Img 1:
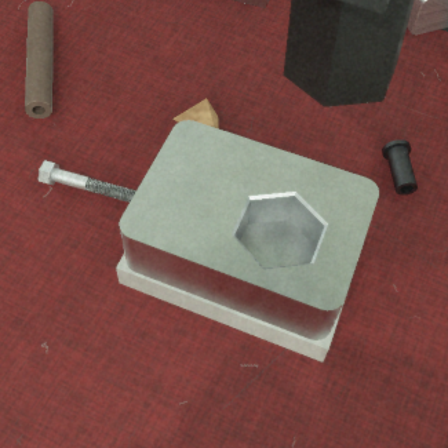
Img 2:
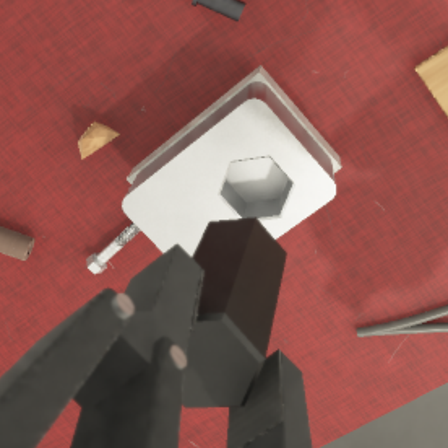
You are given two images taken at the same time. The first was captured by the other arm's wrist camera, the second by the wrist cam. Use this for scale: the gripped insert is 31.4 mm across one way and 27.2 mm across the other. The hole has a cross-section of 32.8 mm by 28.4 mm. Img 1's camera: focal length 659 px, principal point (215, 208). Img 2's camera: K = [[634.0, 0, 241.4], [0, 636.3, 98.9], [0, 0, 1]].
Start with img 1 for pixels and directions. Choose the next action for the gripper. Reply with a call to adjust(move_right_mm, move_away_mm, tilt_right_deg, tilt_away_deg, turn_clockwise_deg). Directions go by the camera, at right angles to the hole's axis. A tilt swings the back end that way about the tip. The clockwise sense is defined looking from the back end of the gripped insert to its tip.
adjust(-7.1, -8.4, 3, -5, 0)
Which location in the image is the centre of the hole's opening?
(280, 229)
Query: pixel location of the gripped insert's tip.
(339, 73)
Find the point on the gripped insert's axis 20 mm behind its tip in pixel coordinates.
(351, 10)
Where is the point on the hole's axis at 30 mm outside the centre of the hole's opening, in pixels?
(290, 179)
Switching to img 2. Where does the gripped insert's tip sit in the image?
(240, 255)
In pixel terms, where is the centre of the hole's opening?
(256, 190)
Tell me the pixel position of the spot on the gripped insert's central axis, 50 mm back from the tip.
(206, 355)
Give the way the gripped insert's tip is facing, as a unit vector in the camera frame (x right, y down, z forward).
[0.17, -0.28, 0.95]
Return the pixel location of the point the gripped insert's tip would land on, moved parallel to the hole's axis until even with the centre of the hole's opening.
(252, 167)
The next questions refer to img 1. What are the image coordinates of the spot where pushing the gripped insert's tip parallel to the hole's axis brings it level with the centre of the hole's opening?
(304, 214)
